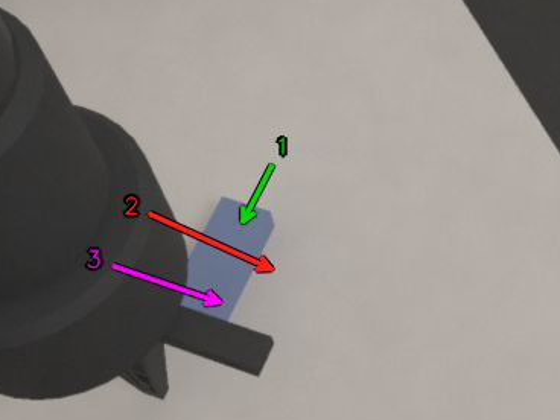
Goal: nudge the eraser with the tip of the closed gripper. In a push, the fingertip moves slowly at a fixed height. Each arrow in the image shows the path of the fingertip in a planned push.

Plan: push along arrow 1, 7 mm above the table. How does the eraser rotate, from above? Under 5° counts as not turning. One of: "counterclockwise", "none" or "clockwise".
none
